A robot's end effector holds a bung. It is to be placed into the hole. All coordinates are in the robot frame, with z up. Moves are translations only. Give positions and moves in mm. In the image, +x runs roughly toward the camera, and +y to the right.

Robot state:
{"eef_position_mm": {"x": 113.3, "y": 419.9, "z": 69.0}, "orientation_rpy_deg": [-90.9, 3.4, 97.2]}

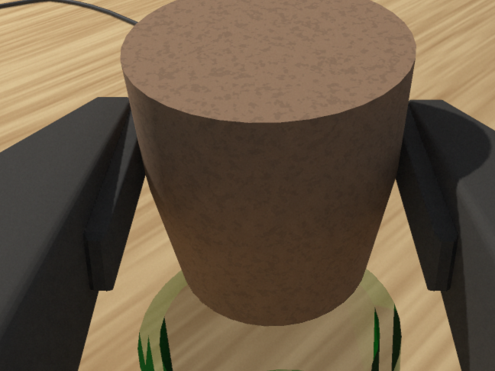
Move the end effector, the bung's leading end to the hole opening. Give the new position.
{"x": 113.0, "y": 418.7, "z": 57.1}

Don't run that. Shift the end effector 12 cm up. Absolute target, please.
{"x": 113.3, "y": 419.9, "z": 189.0}
